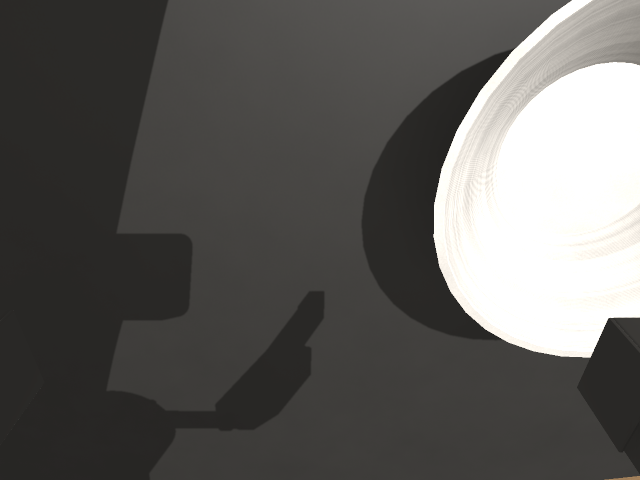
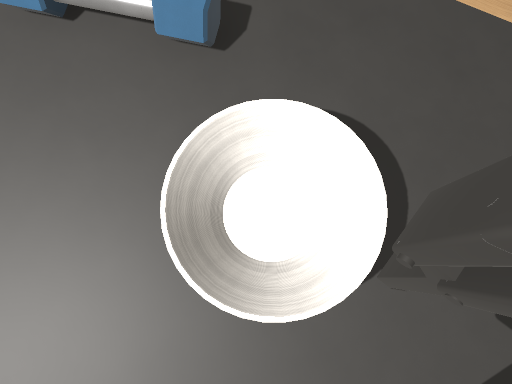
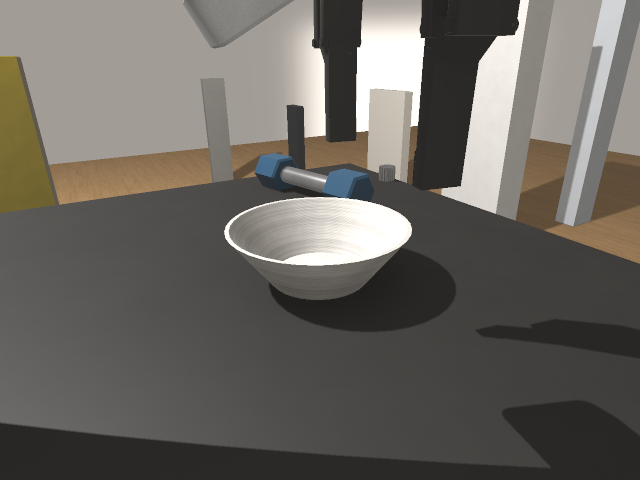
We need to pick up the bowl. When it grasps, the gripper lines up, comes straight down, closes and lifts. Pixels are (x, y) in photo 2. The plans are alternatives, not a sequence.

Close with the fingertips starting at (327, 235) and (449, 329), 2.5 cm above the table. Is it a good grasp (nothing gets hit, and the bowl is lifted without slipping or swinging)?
No.

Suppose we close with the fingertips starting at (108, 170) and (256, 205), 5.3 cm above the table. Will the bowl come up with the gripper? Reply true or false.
false
